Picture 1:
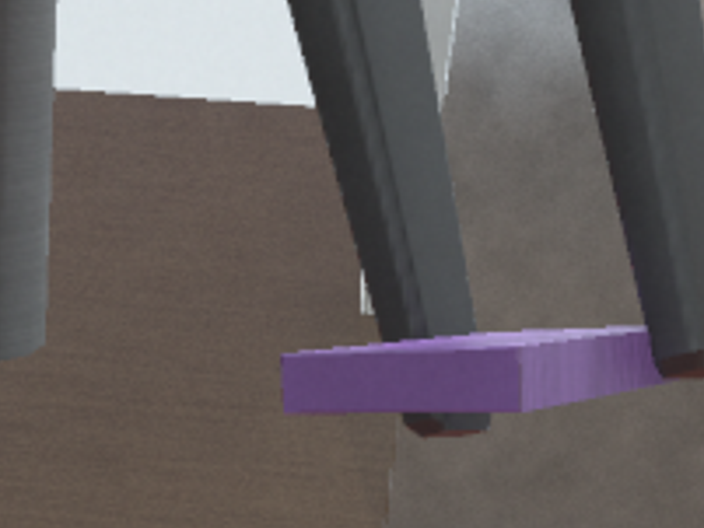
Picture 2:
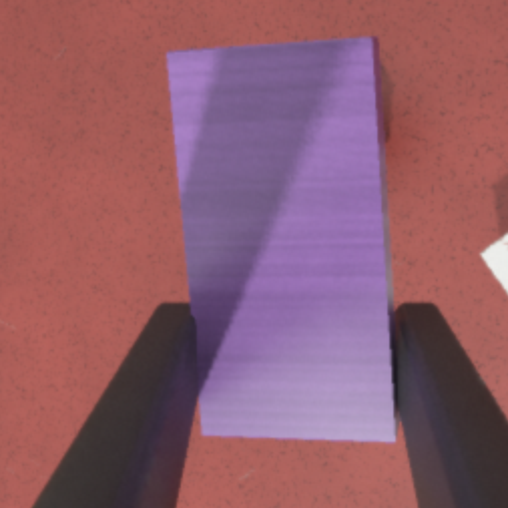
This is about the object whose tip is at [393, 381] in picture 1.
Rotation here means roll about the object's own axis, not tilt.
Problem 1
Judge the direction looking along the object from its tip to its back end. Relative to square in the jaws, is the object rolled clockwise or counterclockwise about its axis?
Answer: clockwise

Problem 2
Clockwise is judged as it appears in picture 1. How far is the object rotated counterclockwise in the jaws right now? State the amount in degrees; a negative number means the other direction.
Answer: -13
